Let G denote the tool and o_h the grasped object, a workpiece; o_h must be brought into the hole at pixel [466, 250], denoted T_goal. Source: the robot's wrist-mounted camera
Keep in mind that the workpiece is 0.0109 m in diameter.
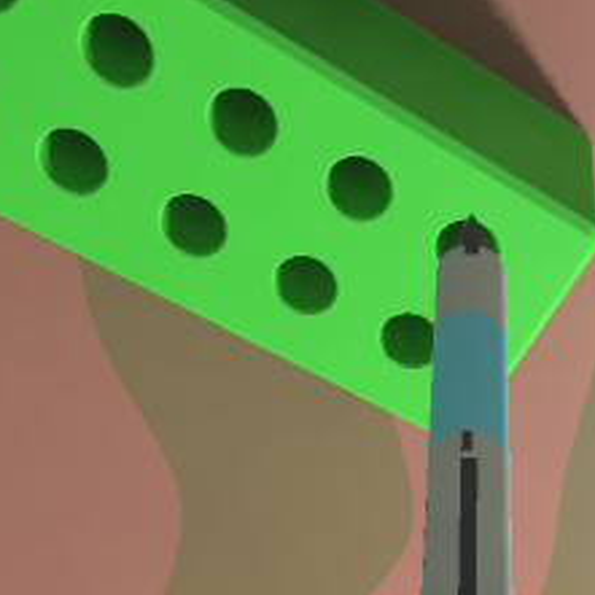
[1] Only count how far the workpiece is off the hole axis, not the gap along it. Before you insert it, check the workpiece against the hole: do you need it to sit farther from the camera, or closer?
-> Farther

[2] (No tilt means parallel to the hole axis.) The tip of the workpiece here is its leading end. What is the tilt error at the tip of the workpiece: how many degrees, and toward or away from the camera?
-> 2° toward the camera

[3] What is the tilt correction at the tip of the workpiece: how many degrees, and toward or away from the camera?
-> 2° away from the camera

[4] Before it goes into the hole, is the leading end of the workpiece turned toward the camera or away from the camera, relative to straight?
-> toward
